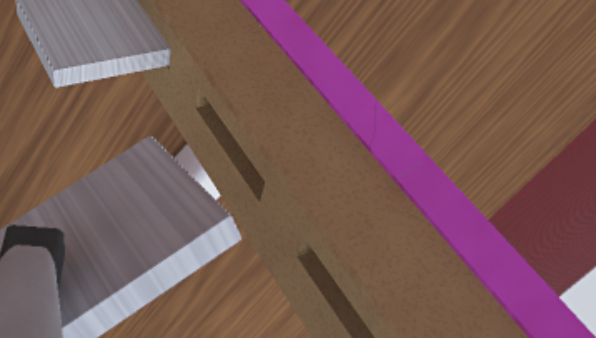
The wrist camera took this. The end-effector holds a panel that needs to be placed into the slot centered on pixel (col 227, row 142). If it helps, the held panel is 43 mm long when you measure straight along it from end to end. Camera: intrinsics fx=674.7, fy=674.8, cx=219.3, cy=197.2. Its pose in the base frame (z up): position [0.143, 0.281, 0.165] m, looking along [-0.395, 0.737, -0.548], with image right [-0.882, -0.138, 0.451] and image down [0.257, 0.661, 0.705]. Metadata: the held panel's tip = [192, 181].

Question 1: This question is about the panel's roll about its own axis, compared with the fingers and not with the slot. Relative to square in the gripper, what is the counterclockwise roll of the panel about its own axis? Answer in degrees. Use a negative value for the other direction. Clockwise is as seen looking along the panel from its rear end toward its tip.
21

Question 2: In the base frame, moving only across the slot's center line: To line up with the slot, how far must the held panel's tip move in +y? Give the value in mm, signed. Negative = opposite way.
19.4

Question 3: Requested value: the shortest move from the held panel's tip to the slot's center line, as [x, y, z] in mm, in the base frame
[0.0, 19.4, -22.8]

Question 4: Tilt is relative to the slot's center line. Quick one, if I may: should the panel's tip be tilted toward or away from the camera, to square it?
Away

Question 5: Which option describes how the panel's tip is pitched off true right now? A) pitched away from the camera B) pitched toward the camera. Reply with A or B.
B

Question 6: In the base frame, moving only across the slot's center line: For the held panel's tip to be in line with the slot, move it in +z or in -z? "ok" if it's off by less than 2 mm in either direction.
-z

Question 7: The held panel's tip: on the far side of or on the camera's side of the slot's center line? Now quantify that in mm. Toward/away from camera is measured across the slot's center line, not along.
Camera's side, 29.5 mm

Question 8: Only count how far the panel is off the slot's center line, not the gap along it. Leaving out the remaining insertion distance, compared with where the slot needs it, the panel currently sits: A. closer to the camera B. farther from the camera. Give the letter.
A

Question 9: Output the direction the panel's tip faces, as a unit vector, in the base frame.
[-0.93, -0.35, -0.11]

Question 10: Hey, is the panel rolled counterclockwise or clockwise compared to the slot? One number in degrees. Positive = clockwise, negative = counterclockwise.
-20

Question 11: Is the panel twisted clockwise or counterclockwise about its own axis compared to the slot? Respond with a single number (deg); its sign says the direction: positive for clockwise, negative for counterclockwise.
-20
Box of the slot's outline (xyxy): [195, 87, 265, 202]
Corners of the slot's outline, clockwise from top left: [198, 87], [265, 182], [259, 202], [195, 107]
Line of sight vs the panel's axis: 81 degrees
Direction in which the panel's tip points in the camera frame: [0.82, -0.54, 0.17]

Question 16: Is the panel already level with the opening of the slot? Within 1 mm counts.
No
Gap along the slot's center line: 20.9 mm
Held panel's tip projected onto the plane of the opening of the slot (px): [312, 148]
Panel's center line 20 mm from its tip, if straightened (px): [57, 219]
